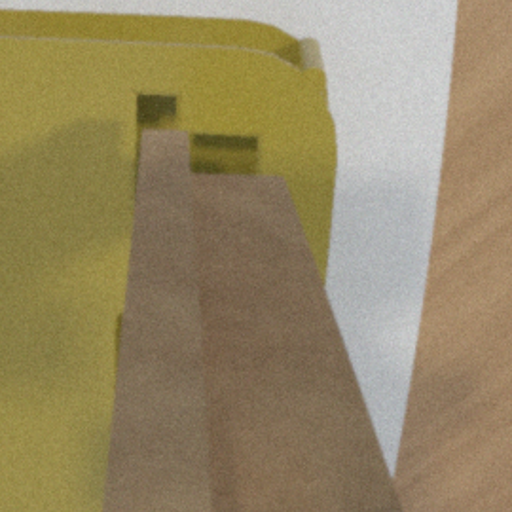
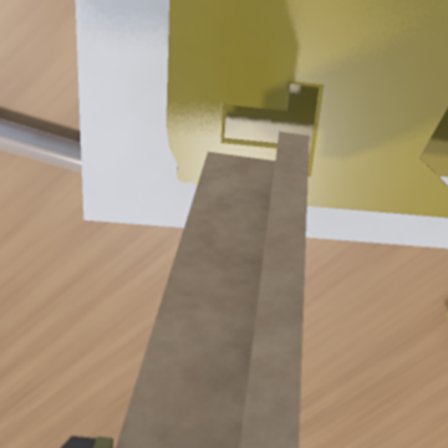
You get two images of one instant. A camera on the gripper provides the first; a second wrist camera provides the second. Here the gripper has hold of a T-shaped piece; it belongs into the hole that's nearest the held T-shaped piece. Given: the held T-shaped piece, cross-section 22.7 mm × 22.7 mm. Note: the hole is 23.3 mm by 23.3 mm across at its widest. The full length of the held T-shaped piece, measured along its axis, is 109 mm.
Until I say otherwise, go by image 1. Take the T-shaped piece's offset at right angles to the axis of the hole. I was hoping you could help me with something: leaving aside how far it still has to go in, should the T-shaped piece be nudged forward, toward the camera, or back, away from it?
back

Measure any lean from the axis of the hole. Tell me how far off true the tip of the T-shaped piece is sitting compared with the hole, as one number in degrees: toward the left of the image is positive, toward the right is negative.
6°

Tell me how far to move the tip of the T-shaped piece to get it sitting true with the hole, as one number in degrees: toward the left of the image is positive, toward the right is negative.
-6°

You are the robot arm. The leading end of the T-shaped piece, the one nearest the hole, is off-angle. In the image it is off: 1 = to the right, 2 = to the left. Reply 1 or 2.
2

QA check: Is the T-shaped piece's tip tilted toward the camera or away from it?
The tip is tilted 3° away from the camera.

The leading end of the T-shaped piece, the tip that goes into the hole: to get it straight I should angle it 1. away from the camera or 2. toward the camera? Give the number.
2

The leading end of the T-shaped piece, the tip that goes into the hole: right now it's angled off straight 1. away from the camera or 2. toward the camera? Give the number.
1

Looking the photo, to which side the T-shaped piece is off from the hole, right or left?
Right

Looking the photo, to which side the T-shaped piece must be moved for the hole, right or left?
Left
